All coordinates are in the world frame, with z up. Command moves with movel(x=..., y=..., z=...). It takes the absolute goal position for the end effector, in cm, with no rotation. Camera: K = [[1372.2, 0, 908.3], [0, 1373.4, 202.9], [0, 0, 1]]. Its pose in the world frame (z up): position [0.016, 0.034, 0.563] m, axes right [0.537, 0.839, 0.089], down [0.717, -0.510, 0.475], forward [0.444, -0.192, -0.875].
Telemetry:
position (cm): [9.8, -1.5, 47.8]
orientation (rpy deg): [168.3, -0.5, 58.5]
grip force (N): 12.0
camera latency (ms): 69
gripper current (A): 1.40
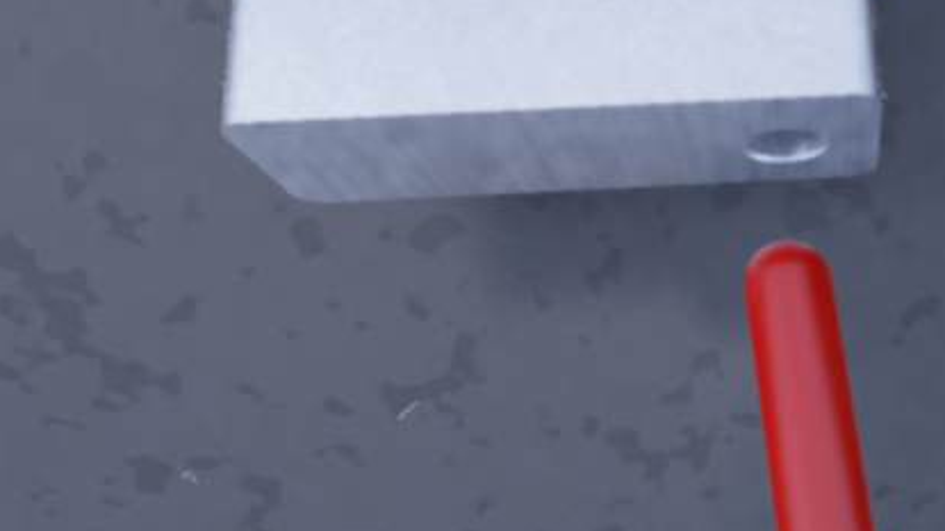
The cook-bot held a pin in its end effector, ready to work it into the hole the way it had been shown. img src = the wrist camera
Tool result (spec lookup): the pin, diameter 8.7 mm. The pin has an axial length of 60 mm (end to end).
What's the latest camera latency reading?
69 ms

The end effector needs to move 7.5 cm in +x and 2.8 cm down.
movel(x=17.3, y=-1.5, z=45.0)
